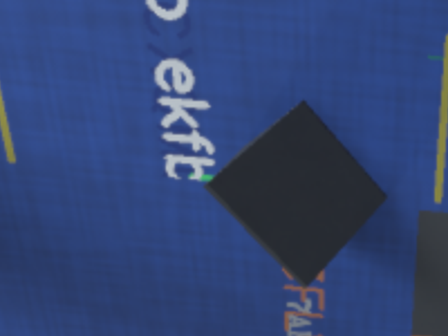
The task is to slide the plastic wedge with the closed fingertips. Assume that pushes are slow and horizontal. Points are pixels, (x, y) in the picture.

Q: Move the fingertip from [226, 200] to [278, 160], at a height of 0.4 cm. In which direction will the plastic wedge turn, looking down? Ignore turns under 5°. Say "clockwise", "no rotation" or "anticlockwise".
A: clockwise
